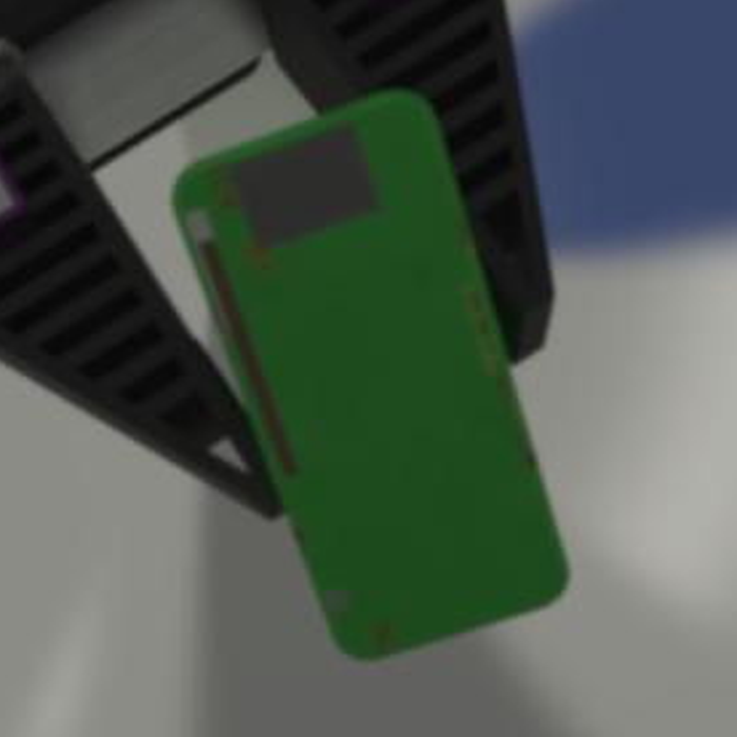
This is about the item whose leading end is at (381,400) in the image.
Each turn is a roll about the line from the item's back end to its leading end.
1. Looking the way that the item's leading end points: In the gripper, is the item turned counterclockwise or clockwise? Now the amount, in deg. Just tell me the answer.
Counterclockwise, 12°
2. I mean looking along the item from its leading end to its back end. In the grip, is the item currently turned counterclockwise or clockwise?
Clockwise
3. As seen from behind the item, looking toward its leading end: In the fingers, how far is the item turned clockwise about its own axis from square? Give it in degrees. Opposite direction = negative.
-12
